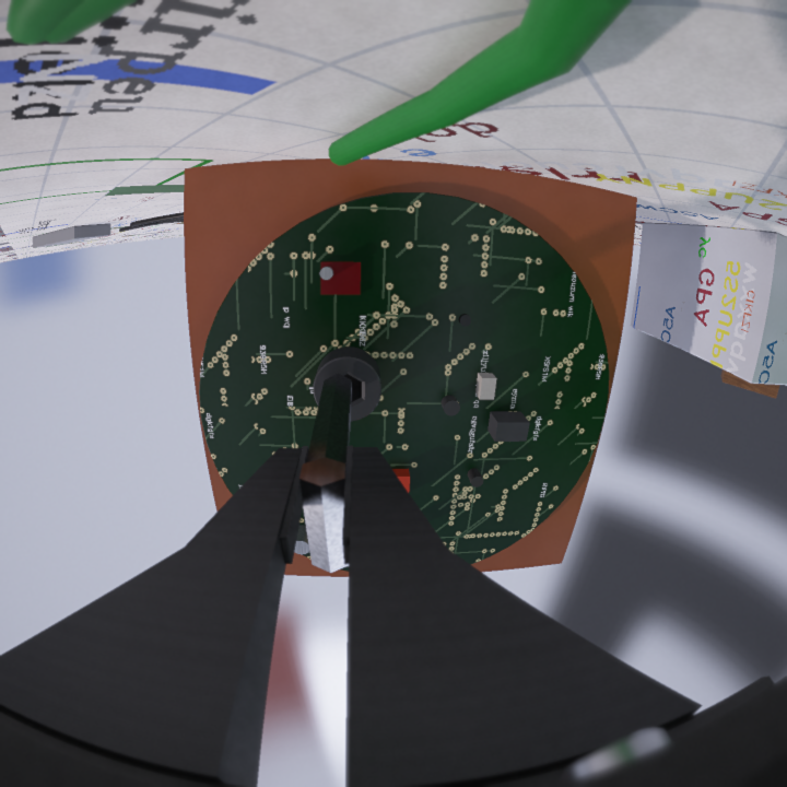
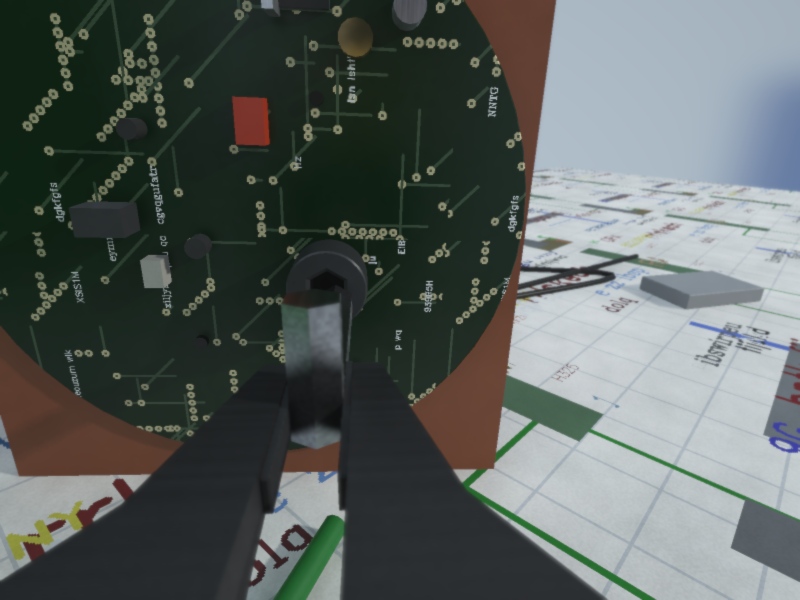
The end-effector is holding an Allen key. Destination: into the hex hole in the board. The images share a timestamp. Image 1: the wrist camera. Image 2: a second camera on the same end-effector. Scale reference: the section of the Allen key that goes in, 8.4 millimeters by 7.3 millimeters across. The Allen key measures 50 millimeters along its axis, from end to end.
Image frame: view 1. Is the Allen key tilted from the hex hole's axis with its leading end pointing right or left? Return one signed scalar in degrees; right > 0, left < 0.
0
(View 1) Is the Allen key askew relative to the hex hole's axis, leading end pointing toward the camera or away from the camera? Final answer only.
toward
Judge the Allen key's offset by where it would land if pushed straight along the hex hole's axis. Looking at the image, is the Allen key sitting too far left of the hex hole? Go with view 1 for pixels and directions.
Yes
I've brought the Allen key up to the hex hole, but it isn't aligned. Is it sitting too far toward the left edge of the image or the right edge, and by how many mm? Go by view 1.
The left edge, 2.5 mm
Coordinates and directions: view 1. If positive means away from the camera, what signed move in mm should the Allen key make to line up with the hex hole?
+1.5 mm
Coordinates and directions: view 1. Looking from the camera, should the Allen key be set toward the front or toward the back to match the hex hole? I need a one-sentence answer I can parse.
It should be set toward the back.
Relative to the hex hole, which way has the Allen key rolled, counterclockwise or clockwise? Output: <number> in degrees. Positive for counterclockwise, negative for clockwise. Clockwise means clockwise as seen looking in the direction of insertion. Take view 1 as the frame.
2
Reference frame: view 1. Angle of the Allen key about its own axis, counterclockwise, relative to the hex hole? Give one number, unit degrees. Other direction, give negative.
2
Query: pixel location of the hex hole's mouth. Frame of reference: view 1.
(347, 390)
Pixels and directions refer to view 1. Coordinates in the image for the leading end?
(338, 386)
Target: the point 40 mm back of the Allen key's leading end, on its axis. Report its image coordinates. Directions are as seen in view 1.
(327, 472)
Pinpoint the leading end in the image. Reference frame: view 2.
(336, 301)
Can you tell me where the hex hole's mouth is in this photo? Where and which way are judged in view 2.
(326, 290)
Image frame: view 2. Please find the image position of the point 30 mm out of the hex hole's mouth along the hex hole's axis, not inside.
(314, 349)
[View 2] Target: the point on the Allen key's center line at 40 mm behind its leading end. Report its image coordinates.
(321, 386)
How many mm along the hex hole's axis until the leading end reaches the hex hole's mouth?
2.2 mm
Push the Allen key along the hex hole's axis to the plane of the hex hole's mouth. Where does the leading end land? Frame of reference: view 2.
(336, 298)
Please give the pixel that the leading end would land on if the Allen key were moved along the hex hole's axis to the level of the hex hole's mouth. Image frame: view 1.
(338, 384)
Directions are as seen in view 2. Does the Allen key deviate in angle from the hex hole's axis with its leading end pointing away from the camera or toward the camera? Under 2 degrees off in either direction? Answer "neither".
away
